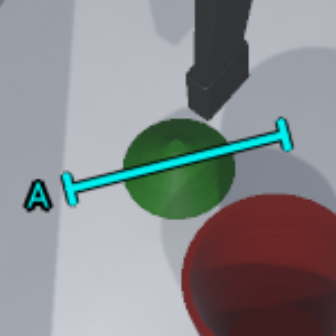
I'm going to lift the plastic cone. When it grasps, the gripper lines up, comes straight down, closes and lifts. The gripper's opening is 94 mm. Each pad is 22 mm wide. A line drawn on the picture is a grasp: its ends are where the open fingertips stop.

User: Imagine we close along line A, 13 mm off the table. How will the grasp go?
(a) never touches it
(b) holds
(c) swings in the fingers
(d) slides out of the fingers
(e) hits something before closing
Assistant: d
